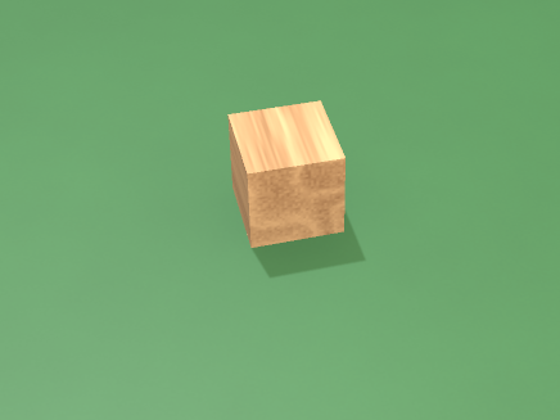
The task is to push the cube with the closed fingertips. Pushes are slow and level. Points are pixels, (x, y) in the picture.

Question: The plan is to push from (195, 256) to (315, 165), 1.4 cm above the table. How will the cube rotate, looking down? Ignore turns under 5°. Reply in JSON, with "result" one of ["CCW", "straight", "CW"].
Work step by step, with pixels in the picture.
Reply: In the picture, it goes mostly right.
The center of mass is at (286, 173). Projected to the push's height, it's at (286, 163).
The push's line passes below the center of mass.
Pushing right, below the center of mass, turns it counterclockwise.
Answer: {"result": "CCW"}
